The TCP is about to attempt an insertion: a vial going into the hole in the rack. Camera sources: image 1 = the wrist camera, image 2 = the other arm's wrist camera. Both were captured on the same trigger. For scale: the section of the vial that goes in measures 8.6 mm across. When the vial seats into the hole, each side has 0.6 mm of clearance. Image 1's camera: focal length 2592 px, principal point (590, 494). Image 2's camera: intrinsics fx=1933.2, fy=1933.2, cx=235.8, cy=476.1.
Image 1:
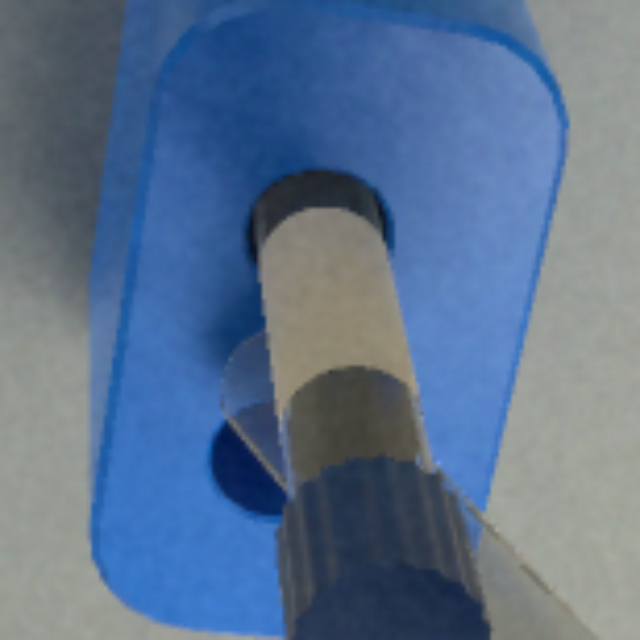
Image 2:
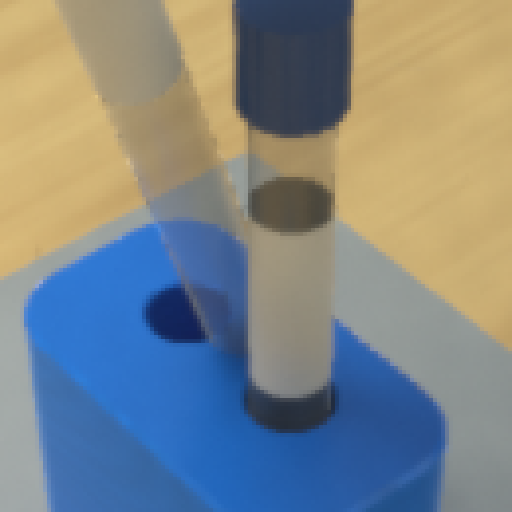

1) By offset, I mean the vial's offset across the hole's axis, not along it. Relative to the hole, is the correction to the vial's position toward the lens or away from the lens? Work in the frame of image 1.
Away from the lens

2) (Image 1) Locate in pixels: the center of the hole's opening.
(278, 461)

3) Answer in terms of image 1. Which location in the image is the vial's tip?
(272, 378)

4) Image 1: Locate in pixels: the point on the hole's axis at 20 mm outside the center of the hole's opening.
(297, 615)

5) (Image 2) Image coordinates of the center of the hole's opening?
(188, 310)

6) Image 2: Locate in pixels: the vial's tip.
(244, 325)

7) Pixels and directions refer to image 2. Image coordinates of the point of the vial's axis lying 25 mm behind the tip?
(189, 193)

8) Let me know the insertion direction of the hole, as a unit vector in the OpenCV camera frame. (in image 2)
[0.01, 0.67, 0.74]

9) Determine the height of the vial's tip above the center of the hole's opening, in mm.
2.5

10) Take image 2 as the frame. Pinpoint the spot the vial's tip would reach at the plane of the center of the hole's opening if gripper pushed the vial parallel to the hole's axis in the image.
(245, 341)

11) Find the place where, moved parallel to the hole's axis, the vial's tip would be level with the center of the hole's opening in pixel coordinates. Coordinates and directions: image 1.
(270, 361)

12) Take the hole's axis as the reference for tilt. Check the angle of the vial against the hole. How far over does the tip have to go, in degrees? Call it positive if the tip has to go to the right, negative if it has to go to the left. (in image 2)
-12.3°

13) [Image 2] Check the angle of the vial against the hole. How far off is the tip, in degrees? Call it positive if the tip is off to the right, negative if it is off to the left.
+12.3°

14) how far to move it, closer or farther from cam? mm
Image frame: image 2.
farther, 5.2 mm

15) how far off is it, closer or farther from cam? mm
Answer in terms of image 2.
closer, 5.2 mm
